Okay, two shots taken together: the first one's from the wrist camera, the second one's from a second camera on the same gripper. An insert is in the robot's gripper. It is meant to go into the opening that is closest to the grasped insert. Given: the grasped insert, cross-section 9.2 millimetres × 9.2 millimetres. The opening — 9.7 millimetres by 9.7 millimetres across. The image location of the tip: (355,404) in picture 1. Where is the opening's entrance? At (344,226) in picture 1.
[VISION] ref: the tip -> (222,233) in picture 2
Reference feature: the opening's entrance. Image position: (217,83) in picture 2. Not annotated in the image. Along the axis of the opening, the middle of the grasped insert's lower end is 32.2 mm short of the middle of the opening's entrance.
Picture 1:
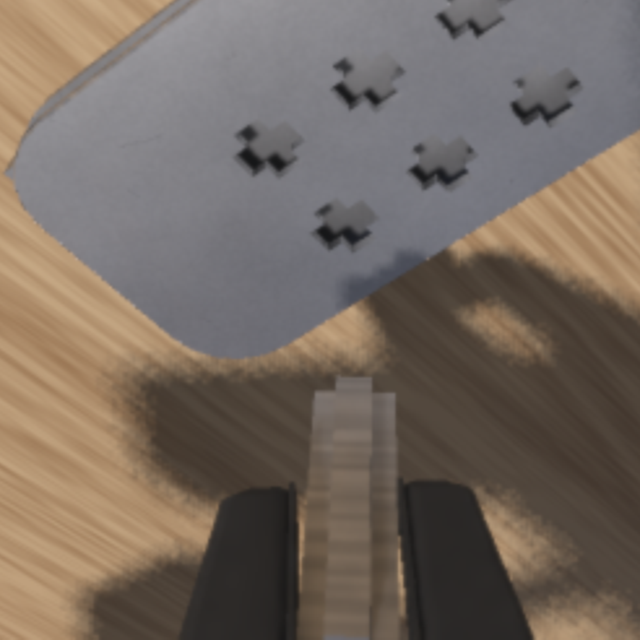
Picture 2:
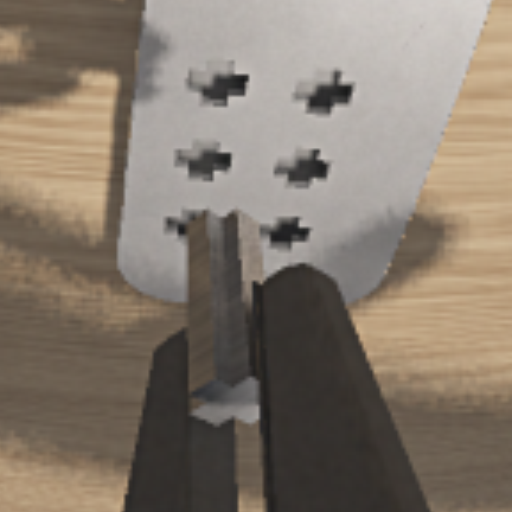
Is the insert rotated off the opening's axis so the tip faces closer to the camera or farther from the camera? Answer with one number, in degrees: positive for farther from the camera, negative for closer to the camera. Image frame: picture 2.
4.9
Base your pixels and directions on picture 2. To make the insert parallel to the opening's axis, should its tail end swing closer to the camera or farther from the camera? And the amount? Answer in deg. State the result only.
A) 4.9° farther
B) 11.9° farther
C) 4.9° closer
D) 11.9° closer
A
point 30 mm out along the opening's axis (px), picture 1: (355,389)
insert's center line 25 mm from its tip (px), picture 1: (349,636)
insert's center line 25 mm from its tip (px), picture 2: (232,385)
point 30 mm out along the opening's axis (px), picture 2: (220,221)
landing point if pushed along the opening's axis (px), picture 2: (218,83)
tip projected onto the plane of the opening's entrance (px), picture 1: (344,225)
